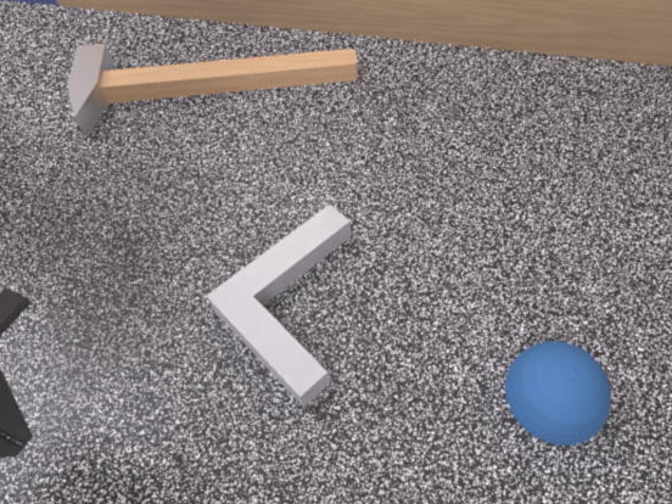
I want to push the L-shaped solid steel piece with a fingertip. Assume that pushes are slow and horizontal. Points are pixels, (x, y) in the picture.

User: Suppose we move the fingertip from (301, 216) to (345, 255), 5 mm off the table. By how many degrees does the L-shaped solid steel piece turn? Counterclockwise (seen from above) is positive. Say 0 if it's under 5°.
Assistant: -27
